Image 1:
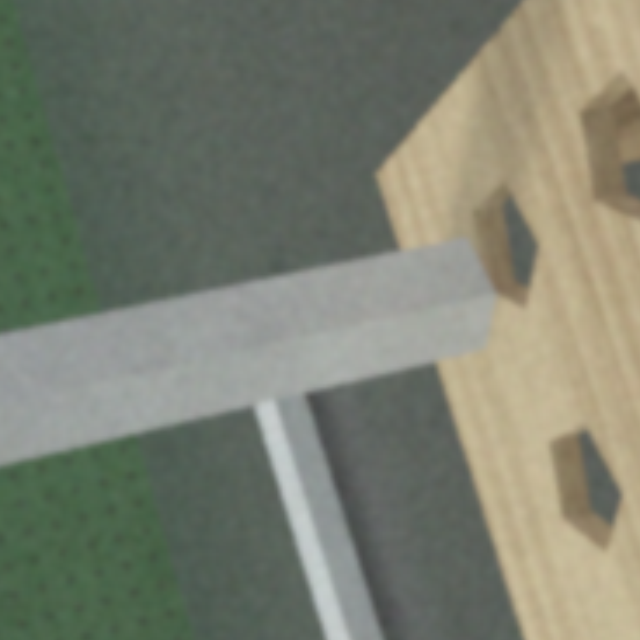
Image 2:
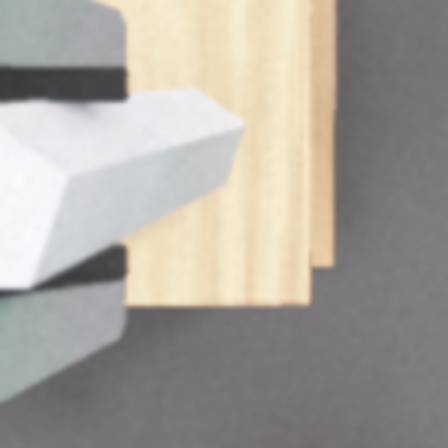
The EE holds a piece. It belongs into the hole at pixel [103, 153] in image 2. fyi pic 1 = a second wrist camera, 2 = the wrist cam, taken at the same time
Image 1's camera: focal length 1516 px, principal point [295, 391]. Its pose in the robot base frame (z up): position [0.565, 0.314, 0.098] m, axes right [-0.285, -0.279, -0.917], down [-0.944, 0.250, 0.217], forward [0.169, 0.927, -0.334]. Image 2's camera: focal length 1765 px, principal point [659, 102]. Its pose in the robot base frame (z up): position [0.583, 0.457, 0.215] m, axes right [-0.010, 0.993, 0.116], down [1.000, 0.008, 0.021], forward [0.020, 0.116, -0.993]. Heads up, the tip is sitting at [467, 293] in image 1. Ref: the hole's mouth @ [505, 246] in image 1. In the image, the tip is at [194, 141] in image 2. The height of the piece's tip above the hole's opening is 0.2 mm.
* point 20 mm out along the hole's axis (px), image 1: [284, 294]
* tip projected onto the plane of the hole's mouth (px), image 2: [195, 141]
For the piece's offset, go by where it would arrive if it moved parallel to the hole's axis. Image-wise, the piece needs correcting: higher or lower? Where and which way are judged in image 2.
Lower
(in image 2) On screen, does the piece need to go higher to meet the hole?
No
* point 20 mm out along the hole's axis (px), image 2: [58, 164]
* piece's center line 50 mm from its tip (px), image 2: [90, 171]
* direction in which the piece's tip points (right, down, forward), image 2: [-0.12, -0.02, 0.99]
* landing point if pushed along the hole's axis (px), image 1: [469, 293]
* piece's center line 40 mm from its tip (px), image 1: [27, 392]
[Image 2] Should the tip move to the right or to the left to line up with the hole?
left
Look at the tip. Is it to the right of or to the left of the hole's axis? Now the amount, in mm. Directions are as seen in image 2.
right, 8.7 mm
